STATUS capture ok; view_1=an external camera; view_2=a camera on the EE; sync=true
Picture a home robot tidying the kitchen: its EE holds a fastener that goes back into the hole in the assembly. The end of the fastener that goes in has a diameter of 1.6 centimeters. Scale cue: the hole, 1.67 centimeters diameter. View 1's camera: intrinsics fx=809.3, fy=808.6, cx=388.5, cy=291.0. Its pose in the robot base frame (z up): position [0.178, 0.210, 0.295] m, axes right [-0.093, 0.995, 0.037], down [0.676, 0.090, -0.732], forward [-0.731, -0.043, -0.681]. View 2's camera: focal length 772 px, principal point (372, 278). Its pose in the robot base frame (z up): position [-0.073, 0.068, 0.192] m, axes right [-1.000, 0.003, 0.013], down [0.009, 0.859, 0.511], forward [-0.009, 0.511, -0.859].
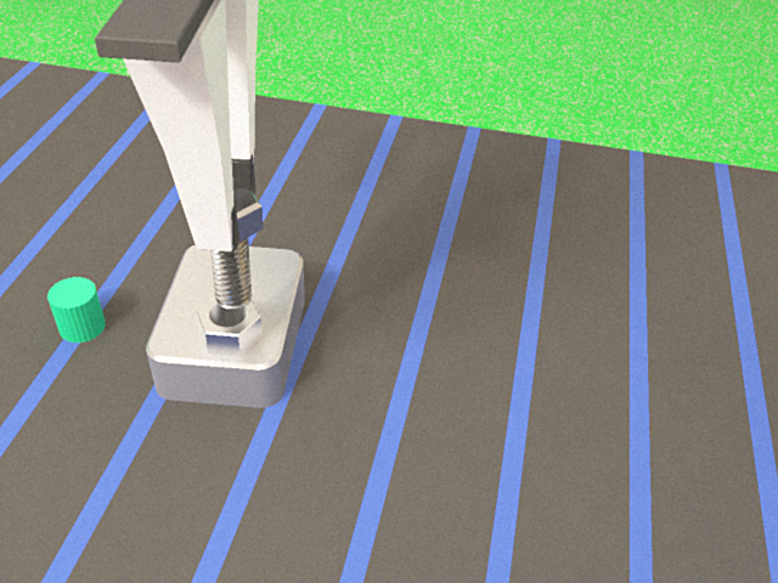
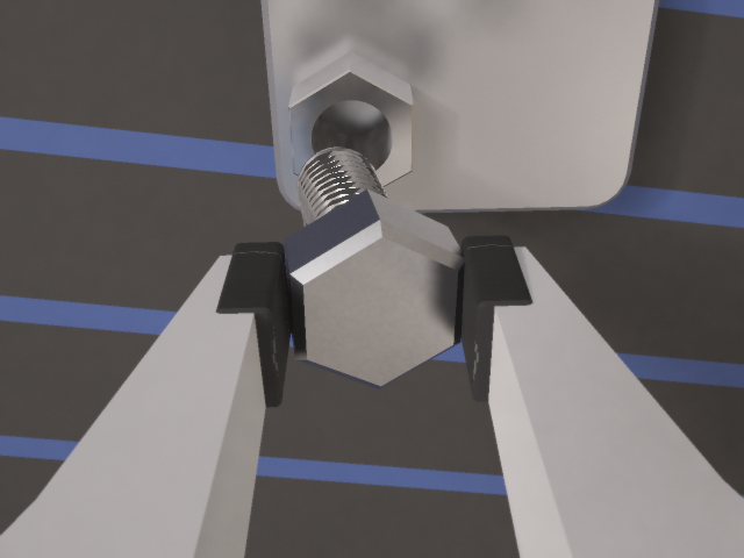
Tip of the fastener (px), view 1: (233, 299)
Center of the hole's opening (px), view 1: (228, 313)
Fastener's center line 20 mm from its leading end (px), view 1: (230, 259)
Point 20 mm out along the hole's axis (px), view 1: (223, 280)
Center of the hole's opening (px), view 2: (352, 140)
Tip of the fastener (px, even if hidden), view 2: (336, 183)
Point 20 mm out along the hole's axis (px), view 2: (350, 179)
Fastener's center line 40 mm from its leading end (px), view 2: (371, 287)
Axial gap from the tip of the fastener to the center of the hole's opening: 12.0 mm
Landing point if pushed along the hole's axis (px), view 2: (337, 160)
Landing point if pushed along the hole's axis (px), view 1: (236, 319)
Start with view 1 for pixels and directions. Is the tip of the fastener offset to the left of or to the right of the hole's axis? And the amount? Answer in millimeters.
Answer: Right, 3.2 mm
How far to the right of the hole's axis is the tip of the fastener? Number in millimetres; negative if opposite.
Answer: 3.2
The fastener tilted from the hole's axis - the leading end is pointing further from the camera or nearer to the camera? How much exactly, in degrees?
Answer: Nearer, 9°
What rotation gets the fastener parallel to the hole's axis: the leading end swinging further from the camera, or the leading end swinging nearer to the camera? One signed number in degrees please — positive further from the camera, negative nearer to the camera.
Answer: 9
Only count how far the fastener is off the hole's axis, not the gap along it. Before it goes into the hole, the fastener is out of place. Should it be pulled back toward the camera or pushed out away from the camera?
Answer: Pushed out
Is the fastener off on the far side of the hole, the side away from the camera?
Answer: No
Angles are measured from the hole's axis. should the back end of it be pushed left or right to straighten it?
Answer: left
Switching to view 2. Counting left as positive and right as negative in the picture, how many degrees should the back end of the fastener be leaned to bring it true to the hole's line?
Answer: 9°
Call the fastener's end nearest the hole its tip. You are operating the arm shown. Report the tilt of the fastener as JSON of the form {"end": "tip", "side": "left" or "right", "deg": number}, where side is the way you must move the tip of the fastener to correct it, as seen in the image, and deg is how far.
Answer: {"end": "tip", "side": "right", "deg": 9}
